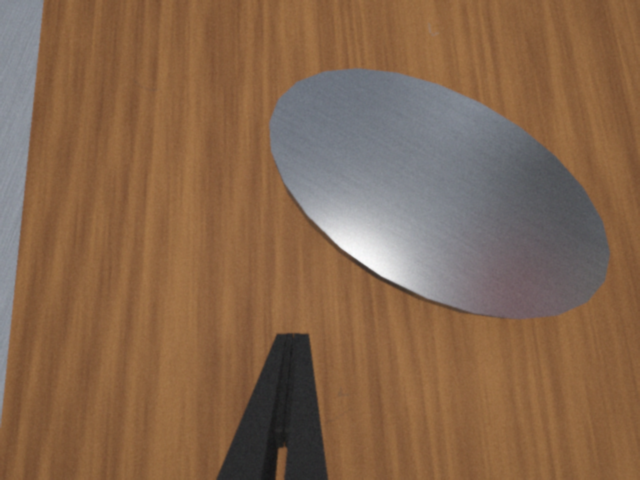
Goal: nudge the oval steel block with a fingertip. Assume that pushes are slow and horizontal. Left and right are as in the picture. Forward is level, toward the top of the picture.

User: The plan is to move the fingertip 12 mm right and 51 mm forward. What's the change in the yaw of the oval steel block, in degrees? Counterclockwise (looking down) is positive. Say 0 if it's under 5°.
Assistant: -16

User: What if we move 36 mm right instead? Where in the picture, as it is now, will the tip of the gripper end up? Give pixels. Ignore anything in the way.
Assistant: (405, 340)

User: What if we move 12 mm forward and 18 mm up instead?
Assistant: (289, 301)

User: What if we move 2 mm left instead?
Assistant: (287, 339)
